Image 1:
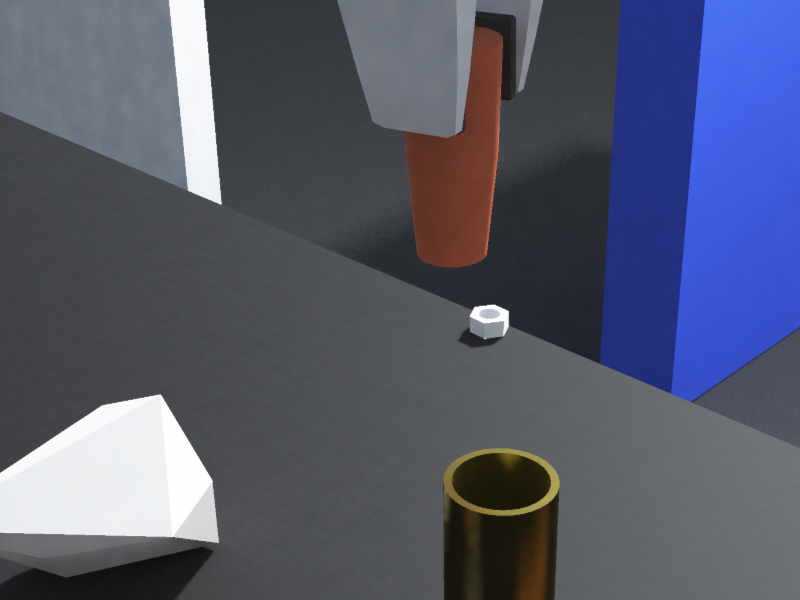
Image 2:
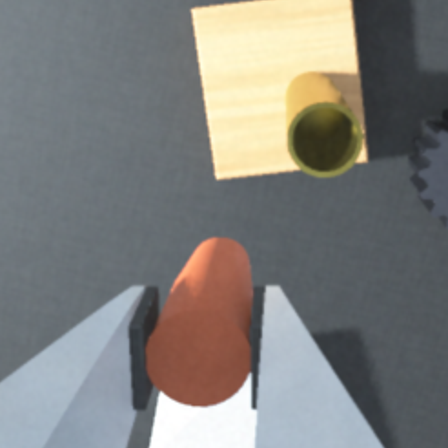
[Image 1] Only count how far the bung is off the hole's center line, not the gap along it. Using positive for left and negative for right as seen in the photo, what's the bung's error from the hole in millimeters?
+9.3 mm
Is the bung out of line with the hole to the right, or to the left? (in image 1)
left
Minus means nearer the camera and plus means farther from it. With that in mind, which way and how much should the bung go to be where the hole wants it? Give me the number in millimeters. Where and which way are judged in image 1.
-33.2 mm
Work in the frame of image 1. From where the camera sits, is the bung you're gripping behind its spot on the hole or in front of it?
Behind
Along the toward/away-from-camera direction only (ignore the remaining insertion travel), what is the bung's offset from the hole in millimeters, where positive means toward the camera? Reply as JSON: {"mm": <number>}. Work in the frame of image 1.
{"mm": -33.2}
